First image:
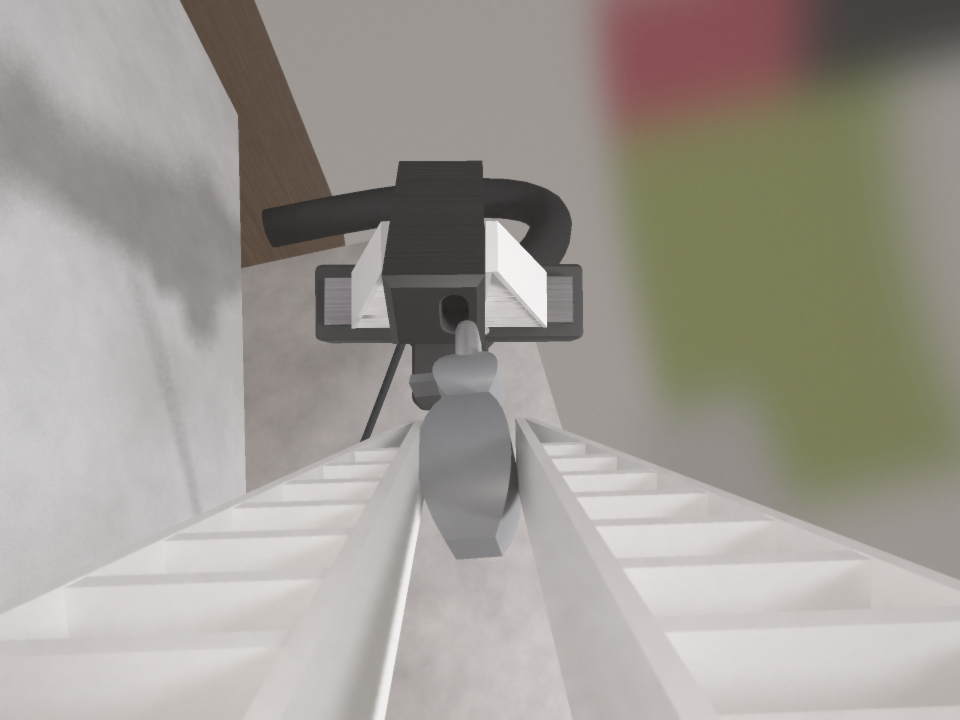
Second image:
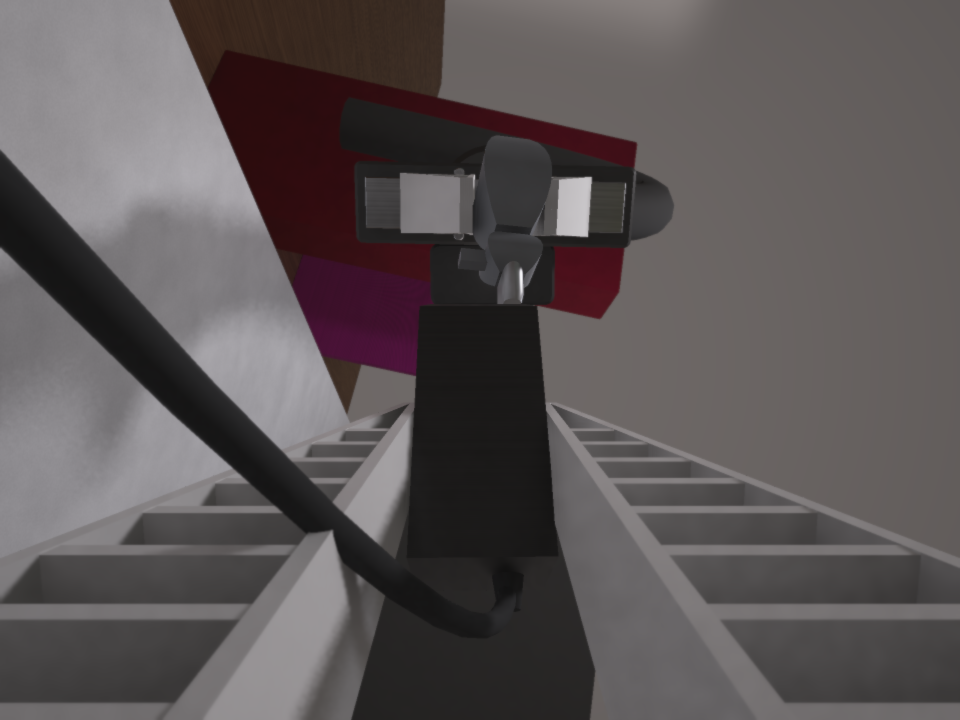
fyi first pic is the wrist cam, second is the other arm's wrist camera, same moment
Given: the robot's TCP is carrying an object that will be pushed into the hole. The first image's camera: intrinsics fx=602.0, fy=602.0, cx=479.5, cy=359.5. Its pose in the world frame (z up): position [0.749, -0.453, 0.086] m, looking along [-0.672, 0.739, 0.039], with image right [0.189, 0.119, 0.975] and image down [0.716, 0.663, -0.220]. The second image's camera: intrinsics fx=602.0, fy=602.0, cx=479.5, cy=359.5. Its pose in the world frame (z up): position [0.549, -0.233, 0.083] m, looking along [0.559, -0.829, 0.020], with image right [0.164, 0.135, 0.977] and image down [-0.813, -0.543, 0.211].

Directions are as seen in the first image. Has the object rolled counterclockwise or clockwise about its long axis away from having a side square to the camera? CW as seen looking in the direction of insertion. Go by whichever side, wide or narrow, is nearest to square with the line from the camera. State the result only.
Counterclockwise
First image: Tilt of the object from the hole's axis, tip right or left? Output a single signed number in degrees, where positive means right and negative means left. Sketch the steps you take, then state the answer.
Tip at (468, 332)
50 mm back along its center line: (474, 540)
If it were straight, that would be at (467, 526)
The difference has a component of 7.8 px right
At about 5.31 px/mm, that's 7.8 / 5.31 = 1.5 mm
Its rear end leans asin(1.5 / 50) = 2° that way, so its tip points left
So: -2
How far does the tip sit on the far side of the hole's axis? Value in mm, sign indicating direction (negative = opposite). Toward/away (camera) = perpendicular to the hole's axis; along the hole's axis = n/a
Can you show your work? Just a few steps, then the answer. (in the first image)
Tip at (468, 332), hole at (454, 315)
Gap along the axis ≈ 11.2 mm
Pushed straight in, it lands at (468, 300)
Its miss has a component of 14.7 px to the near side
Scale that way ≈ 2.88 px/mm
Offset = 14.7 / 2.88 = 5.1 mm
So: -5.1
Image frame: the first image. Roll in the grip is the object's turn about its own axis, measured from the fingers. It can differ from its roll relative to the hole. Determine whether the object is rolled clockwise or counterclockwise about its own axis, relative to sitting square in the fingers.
Counterclockwise
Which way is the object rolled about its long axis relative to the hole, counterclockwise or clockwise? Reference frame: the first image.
Counterclockwise
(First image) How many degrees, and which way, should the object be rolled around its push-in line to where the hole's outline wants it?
8° clockwise.
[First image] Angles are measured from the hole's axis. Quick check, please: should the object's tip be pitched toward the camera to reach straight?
No
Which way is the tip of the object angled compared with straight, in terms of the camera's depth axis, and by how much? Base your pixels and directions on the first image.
Toward the camera, 8°
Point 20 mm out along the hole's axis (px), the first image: (453, 374)
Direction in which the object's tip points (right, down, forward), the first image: [-0.03, -0.83, 0.56]
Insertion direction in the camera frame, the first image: [-0.01, -0.74, 0.67]
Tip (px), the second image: (510, 308)
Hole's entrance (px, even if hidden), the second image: (498, 332)
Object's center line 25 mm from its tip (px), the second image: (509, 228)
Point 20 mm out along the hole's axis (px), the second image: (495, 268)
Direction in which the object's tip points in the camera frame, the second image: [-0.01, 0.90, -0.43]
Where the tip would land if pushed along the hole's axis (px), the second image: (512, 344)
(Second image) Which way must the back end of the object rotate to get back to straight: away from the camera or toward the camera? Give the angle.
Away from the camera, 8°
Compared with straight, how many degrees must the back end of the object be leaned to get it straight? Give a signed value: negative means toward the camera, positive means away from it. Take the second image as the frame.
+8°
